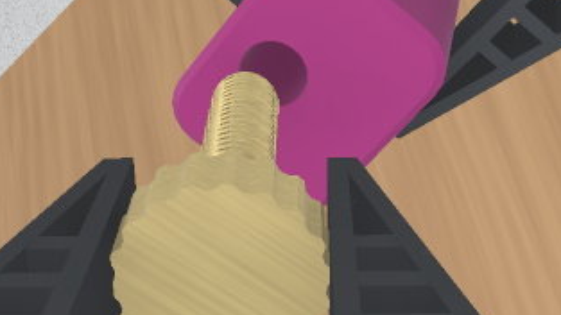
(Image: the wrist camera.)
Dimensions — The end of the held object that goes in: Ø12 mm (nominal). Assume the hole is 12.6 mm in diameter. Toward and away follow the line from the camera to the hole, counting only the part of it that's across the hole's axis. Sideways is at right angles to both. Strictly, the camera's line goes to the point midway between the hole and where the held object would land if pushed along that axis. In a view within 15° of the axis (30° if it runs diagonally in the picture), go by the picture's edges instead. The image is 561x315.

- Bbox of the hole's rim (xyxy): [238, 41, 307, 106]
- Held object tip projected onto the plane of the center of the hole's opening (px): (250, 93)
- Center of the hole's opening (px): (273, 74)
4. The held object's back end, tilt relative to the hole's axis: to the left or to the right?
Right
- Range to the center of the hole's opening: 18.7 cm
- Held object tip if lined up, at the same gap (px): (268, 81)
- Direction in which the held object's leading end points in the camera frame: [-0.01, -0.44, 0.90]
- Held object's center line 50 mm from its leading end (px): (225, 249)
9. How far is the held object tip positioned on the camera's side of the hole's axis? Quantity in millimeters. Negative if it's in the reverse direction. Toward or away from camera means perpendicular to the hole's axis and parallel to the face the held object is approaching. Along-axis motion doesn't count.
-5.7
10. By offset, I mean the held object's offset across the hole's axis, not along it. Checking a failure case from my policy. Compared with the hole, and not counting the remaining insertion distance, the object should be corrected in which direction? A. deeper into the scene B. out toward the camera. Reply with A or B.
B
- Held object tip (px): (245, 101)
